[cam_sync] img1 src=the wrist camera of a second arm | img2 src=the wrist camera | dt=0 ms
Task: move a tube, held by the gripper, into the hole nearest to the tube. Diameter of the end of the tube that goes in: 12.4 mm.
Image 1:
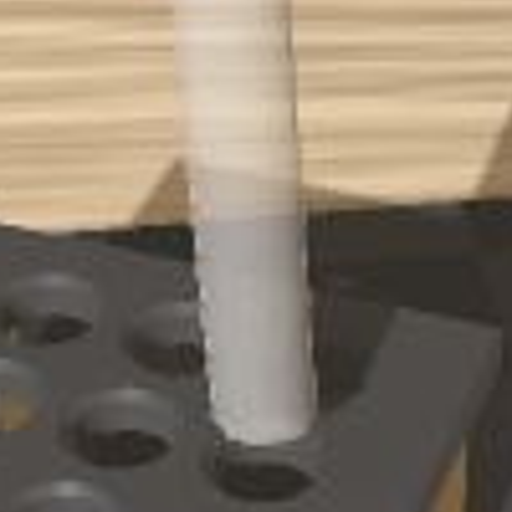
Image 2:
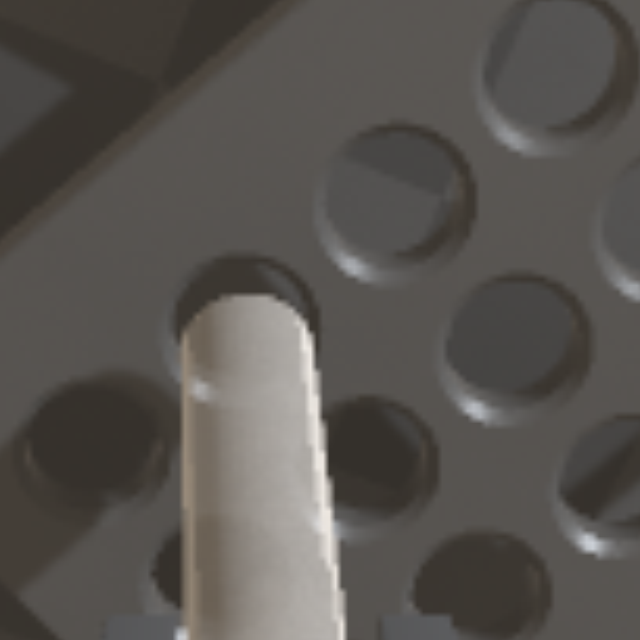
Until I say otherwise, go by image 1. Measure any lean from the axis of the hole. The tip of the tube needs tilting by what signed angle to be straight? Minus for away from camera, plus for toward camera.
-7°
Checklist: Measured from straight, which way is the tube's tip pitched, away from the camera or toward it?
The tip is pitched 7° toward the camera.
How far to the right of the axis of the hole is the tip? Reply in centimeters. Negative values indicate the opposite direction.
0.04
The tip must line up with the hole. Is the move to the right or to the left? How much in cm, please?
Left, 0.04 cm
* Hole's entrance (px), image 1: [264, 460]
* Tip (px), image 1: [264, 419]
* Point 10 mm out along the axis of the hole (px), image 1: [260, 396]
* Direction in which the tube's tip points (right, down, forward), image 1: [0.01, 0.75, 0.66]
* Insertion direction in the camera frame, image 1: [-0.03, 0.67, 0.74]
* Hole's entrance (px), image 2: [240, 332]
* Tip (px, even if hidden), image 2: [246, 349]
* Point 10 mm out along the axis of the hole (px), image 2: [248, 369]
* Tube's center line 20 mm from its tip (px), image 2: [253, 455]
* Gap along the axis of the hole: 0.71 cm
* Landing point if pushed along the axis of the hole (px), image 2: [241, 323]
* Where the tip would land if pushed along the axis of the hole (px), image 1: [267, 464]
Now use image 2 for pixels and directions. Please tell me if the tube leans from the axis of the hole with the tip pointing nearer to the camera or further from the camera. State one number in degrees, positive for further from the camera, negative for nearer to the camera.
-6
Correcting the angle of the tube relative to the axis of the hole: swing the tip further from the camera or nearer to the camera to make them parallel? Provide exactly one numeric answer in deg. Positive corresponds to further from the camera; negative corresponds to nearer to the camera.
6
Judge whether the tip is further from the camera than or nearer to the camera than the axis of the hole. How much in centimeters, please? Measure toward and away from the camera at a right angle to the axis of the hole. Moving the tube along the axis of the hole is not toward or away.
Nearer, 0.08 cm
